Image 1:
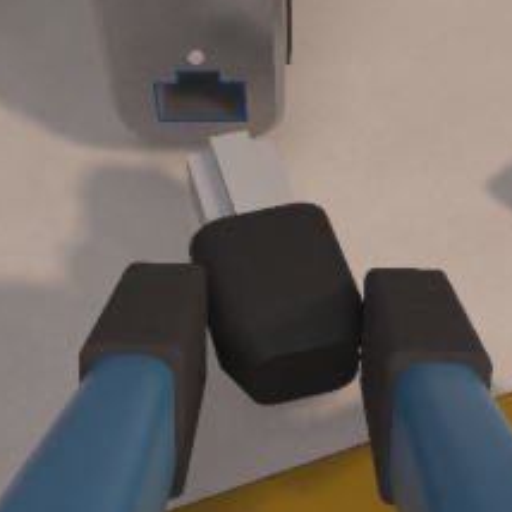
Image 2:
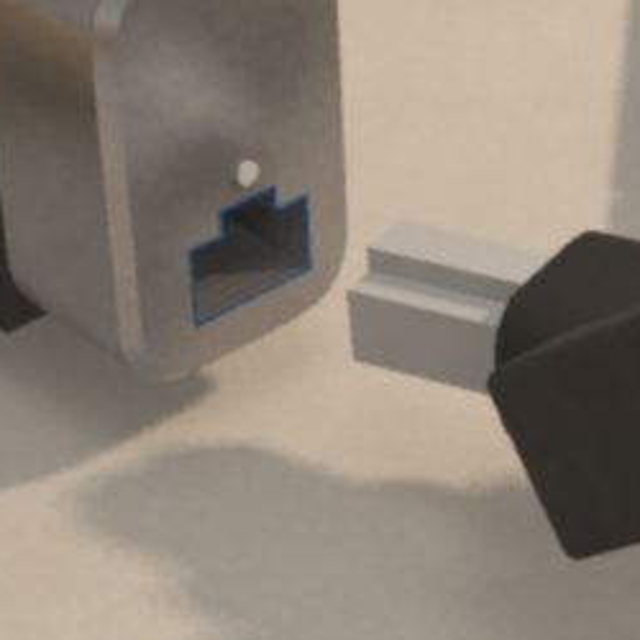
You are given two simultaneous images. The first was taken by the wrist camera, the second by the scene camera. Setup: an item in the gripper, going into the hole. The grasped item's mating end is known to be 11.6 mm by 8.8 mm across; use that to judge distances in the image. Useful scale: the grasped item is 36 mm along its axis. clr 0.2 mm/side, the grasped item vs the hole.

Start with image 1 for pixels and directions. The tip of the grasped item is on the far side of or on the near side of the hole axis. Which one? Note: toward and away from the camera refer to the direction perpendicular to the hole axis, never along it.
Near side
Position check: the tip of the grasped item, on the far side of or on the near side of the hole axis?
Near side
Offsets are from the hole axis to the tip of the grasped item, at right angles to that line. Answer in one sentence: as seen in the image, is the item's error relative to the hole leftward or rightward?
Its error is rightward.
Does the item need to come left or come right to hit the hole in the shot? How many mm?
Left, 4 mm
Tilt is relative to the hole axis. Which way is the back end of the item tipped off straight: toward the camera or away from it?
The back end is tipped toward the camera.
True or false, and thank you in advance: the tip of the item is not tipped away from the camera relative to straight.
False
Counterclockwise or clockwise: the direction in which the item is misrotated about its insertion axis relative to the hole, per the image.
clockwise
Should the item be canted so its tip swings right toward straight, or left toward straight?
Right
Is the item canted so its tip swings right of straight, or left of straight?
Left
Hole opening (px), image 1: (200, 102)
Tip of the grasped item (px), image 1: (229, 163)
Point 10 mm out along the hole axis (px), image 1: (196, 156)
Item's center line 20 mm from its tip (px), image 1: (268, 272)
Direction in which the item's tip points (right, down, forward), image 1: [-0.26, -0.76, 0.59]
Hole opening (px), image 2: (251, 260)
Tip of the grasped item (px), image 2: (385, 292)
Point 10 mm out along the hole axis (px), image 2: (331, 309)
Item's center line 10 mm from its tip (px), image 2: (492, 318)
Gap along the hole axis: 1.2 cm
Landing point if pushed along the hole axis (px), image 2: (292, 236)
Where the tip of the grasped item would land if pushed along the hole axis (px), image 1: (232, 100)
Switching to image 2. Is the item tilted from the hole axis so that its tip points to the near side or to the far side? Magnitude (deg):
9 degrees to the near side
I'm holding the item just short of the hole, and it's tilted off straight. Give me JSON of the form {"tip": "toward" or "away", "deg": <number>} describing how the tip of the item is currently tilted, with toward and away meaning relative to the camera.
{"tip": "toward", "deg": 9}
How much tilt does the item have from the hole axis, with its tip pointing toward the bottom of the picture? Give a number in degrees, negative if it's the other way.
15
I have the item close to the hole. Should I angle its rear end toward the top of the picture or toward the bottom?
Bottom
